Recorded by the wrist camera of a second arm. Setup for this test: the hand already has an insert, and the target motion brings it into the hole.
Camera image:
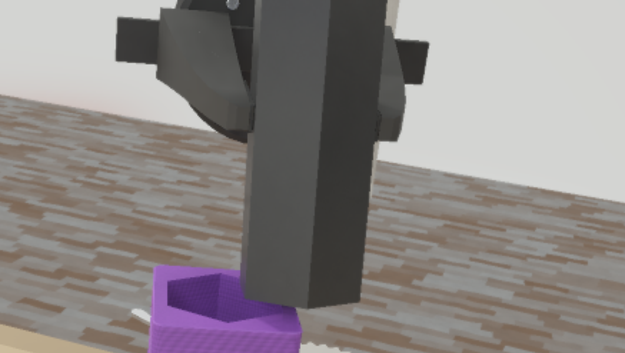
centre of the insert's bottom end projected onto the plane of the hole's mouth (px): [296, 300]
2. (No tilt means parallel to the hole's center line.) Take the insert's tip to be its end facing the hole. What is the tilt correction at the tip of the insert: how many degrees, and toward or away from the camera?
7.5° away from the camera
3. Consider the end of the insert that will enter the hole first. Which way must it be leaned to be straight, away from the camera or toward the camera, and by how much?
Away from the camera, 7.5°
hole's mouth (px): [224, 296]
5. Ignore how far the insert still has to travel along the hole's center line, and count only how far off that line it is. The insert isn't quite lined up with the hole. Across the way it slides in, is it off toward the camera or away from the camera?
away
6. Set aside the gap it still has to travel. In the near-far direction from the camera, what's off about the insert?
It's too far from the camera.
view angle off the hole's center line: 68.0°
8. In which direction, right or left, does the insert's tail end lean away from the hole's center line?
left
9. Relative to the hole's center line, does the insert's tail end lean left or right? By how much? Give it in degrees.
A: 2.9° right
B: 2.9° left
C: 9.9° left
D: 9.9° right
B
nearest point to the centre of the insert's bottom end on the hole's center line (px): [224, 287]
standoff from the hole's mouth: 0.0029 m
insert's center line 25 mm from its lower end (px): [303, 211]
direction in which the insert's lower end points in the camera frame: [-0.04, 0.96, 0.29]
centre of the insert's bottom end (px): [298, 292]
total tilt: 8.1°
